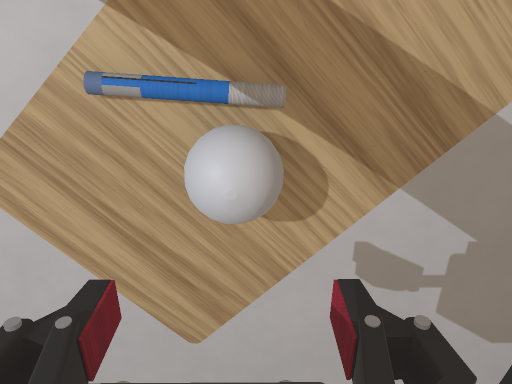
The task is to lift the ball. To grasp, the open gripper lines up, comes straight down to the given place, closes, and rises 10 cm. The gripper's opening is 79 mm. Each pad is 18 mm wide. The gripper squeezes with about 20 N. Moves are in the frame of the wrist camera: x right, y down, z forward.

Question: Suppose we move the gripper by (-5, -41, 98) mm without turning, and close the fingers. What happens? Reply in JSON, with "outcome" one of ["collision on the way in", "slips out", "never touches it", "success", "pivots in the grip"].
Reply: {"outcome": "slips out"}
